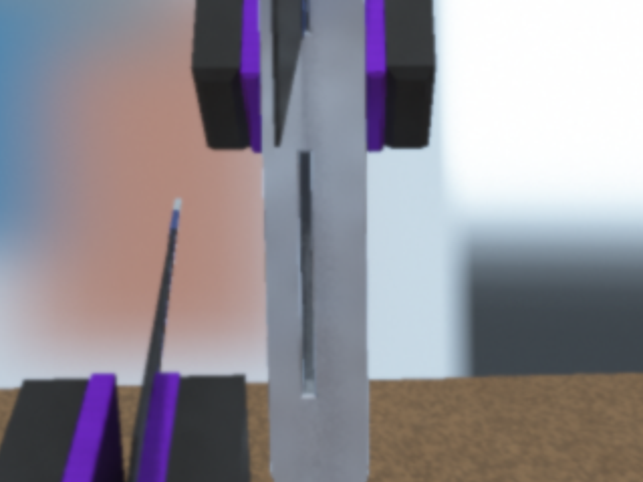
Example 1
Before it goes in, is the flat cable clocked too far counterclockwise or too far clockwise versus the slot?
clockwise
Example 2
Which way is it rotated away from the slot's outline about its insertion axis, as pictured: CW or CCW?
CW
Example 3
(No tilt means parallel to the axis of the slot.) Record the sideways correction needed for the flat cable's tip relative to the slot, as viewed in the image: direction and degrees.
Right, 4°
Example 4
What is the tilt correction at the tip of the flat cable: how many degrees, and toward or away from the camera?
2° toward the camera
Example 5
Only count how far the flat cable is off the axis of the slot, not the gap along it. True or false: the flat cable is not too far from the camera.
False
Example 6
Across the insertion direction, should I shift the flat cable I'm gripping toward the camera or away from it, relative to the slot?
I should shift it toward the camera.
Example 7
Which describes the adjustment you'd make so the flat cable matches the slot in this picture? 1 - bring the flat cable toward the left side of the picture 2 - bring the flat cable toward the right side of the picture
2
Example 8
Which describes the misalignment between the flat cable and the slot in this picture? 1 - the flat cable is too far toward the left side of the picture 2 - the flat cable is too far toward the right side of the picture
1
